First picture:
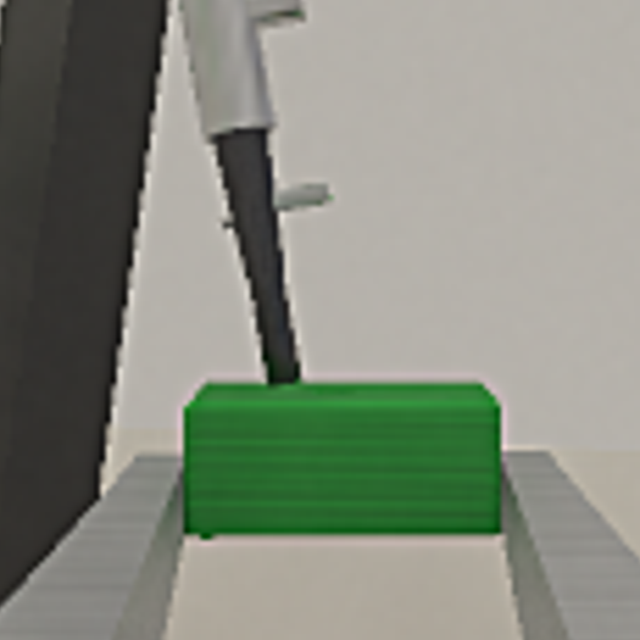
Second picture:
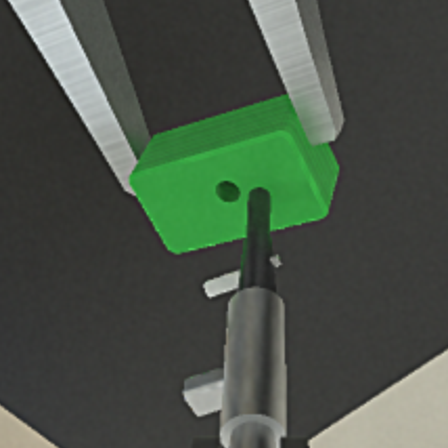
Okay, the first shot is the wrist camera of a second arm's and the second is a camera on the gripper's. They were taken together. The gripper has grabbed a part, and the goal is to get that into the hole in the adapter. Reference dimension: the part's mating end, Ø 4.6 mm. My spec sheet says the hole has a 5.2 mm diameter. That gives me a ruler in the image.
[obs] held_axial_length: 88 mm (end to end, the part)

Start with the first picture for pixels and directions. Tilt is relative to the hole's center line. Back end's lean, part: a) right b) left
b
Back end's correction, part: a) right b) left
a
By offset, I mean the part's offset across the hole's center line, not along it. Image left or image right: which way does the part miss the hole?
Image left
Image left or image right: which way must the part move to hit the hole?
Image right
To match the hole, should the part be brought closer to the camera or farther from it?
Closer
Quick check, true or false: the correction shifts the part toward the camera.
True
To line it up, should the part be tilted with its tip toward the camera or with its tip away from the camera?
Tilt it 5.5° with its tip away from the camera.
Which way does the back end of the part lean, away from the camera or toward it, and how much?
Away from the camera, 5.5 degrees.
